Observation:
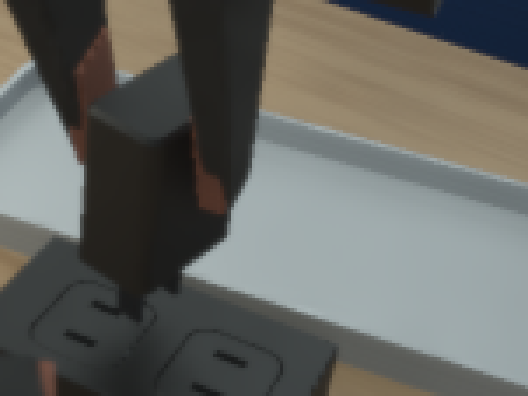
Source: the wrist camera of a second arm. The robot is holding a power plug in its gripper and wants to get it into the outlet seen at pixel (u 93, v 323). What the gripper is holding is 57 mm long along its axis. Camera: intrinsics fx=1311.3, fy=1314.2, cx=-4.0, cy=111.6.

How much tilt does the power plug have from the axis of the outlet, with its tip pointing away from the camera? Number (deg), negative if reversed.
+5
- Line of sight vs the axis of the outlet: 51°
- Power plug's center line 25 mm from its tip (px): (157, 216)
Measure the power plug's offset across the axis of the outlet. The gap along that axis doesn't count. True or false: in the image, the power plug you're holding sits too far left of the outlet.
False
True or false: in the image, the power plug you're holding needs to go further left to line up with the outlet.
True
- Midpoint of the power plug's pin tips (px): (148, 303)
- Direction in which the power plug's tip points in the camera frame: [-0.01, 0.82, 0.58]
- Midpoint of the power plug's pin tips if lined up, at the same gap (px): (96, 304)
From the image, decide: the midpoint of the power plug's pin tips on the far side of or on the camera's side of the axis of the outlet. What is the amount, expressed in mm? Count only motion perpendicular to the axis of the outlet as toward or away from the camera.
3.0 mm to the far side
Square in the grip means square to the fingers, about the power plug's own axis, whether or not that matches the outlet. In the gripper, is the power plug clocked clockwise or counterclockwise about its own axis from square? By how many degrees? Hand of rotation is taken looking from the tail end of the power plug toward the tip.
14° clockwise
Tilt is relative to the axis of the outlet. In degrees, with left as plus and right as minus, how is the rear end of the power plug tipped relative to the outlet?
+2°
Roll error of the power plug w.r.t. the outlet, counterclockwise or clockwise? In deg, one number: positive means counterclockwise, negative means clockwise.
-14
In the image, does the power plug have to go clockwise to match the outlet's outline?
No.
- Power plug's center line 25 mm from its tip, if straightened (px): (161, 210)
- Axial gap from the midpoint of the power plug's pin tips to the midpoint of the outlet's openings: 5.5 mm
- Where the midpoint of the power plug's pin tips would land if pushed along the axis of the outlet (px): (145, 322)
